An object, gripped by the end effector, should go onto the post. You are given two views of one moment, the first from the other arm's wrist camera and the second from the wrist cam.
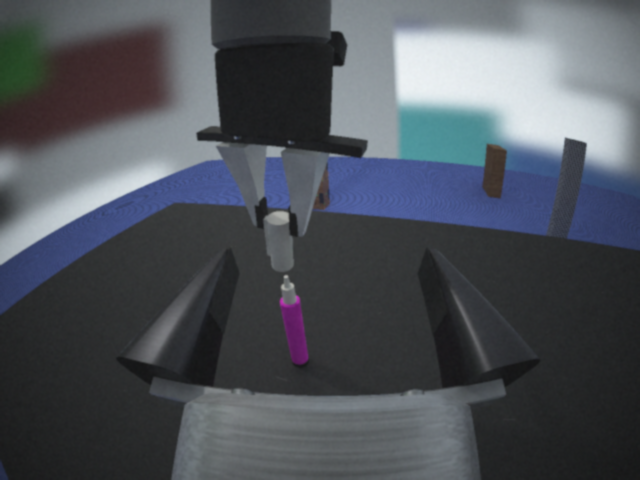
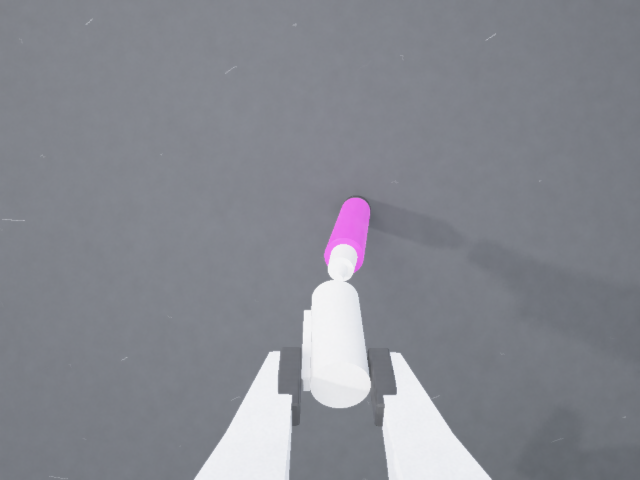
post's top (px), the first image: (285, 276)
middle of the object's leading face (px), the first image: (282, 264)
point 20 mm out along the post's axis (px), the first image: (282, 254)
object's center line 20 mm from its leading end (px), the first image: (280, 243)
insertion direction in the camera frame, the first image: [0.07, 0.89, 0.46]
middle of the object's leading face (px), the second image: (335, 299)
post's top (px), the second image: (338, 278)
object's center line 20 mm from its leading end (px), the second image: (337, 335)
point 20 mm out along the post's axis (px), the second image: (332, 301)
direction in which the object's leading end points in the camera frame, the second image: [-0.01, -0.45, 0.89]
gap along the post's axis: 13 mm
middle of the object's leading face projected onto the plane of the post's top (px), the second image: (338, 285)
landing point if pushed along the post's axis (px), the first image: (284, 278)

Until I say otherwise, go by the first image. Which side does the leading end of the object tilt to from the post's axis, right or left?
left

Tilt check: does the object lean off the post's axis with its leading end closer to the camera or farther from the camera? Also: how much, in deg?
11° farther

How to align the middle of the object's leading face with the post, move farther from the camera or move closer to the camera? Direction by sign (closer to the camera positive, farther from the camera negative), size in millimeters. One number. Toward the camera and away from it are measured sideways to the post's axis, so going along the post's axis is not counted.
-2

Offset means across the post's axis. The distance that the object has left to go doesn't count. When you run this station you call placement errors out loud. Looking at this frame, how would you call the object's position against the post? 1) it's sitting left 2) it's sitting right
1

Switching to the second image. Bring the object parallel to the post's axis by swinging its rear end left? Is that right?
yes

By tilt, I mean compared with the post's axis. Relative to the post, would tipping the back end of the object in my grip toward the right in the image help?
No
